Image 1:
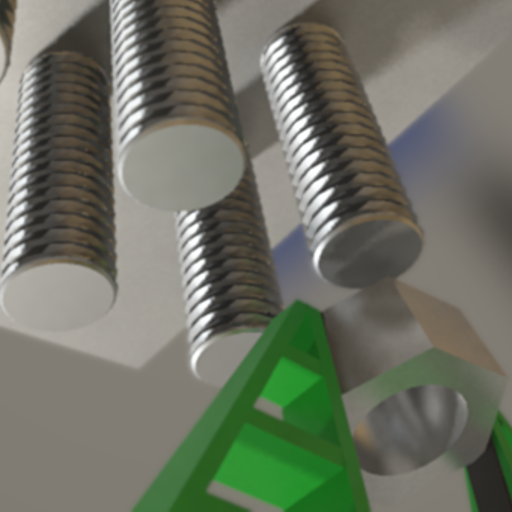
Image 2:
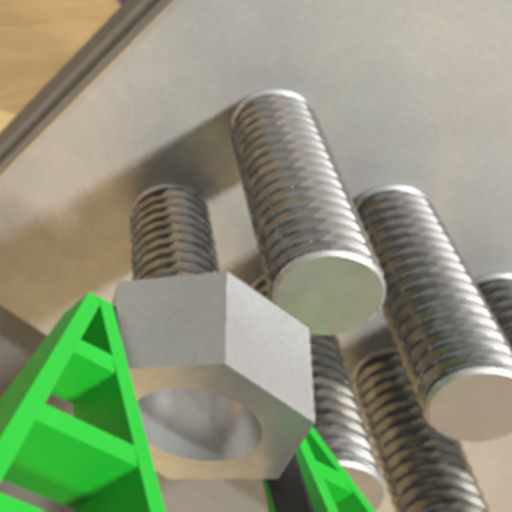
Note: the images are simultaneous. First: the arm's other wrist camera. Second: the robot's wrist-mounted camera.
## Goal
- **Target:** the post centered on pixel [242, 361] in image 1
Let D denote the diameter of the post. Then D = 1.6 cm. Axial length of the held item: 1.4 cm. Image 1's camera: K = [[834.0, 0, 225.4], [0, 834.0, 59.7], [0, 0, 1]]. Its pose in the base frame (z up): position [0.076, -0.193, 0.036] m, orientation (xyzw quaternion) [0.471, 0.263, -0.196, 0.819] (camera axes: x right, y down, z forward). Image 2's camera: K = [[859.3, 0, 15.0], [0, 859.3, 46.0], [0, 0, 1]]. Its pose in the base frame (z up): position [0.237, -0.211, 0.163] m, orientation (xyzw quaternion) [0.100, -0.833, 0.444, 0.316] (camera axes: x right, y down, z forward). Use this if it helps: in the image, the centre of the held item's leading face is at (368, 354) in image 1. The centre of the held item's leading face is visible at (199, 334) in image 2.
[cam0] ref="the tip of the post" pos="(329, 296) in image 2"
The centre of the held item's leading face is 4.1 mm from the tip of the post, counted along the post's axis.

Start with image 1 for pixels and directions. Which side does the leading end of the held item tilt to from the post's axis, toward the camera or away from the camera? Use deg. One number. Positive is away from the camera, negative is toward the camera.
9
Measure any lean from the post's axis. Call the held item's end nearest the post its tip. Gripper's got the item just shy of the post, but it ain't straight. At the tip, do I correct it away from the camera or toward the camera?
Toward
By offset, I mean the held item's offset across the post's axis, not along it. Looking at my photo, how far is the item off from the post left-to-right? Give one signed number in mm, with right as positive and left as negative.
+18 mm
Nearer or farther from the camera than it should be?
nearer
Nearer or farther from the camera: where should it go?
farther
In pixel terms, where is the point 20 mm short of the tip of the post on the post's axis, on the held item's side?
(264, 496)
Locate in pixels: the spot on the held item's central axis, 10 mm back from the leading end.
(398, 409)
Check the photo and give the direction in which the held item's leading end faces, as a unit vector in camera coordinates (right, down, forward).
[-0.25, -0.44, 0.86]
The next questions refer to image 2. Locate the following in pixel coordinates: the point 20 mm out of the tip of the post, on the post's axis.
(368, 416)
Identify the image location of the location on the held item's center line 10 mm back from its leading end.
(195, 400)
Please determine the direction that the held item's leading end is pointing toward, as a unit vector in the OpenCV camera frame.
[0.21, -0.60, 0.77]
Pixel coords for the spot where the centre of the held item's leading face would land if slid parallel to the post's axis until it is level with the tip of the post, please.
(196, 312)
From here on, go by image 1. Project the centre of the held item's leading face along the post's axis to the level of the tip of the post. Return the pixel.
(361, 330)
